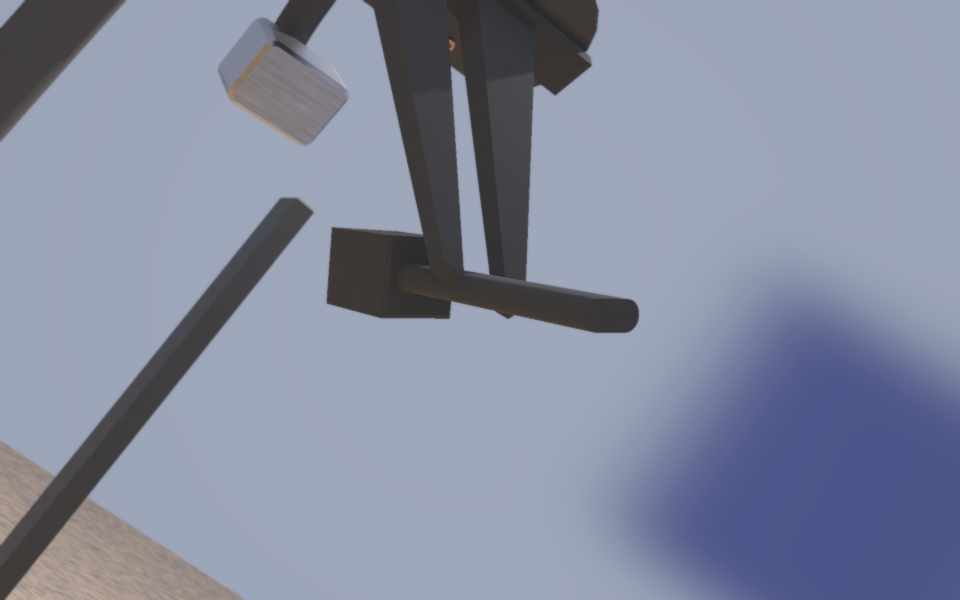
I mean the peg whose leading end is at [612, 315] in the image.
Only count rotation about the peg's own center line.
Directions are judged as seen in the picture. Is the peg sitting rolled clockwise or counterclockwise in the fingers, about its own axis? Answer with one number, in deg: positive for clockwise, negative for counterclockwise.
-23.9
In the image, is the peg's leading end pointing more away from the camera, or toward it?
toward
